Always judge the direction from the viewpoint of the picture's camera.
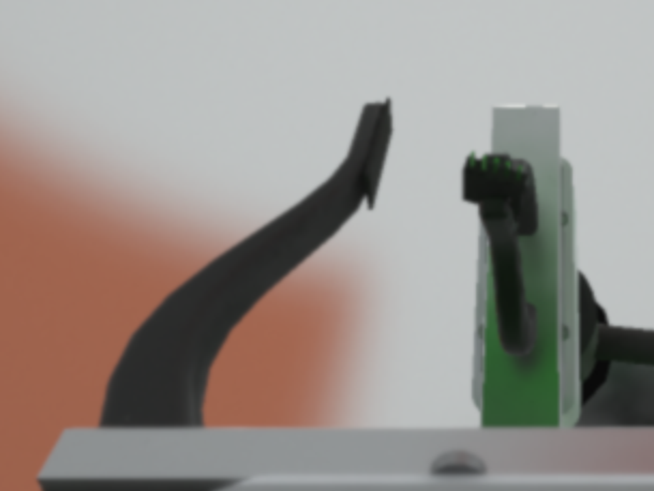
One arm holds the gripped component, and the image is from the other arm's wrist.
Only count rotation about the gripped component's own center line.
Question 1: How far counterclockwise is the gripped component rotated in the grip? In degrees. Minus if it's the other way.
-16
